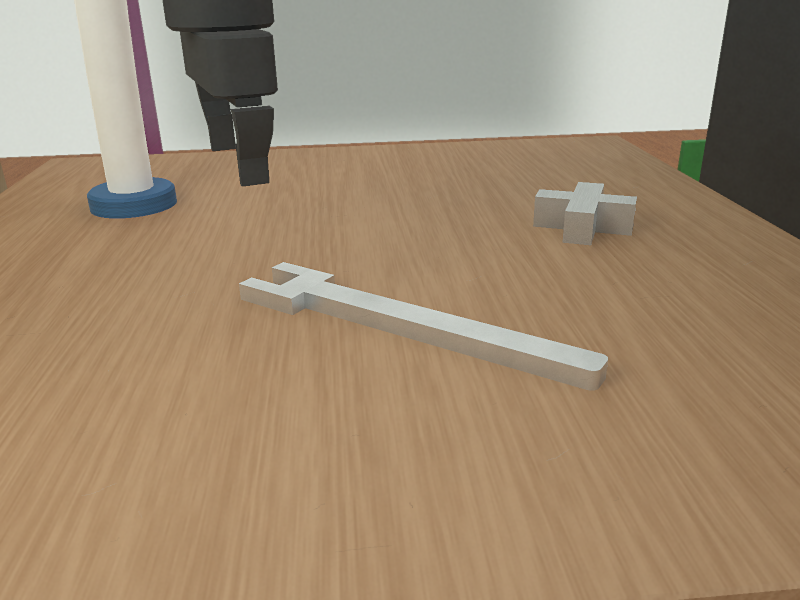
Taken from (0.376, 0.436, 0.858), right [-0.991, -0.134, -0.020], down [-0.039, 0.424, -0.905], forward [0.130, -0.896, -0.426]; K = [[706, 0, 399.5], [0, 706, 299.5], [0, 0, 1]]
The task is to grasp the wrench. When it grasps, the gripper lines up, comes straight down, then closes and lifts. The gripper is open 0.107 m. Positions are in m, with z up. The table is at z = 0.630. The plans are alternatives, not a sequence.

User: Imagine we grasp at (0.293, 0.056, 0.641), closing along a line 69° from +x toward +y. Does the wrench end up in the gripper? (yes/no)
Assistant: no

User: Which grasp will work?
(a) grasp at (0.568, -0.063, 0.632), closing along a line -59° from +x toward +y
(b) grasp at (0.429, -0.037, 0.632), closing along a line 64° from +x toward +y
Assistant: (b)

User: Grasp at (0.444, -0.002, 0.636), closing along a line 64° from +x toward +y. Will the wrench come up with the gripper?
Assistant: Yes.
